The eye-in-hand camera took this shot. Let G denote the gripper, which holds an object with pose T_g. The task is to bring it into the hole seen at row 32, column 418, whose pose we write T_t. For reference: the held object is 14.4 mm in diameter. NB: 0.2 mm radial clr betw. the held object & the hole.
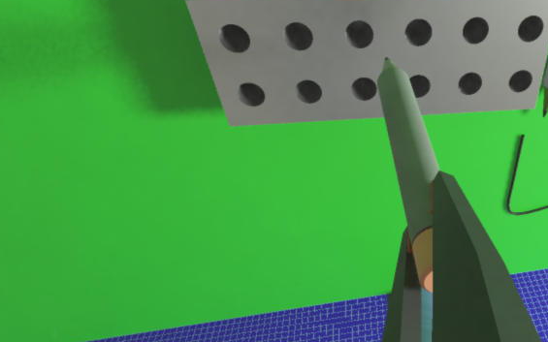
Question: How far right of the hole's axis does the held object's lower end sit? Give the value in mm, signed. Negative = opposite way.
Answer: -19.3
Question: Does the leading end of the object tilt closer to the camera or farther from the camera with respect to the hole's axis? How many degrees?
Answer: closer, 1°
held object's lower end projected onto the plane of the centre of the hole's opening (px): (382, 36)
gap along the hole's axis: 26.8 mm
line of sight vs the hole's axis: 22°
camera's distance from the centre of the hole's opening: 23.9 cm
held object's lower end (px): (386, 58)
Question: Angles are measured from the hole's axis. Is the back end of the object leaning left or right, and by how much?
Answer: Right, 2°
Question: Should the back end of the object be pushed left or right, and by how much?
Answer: Left, 2°
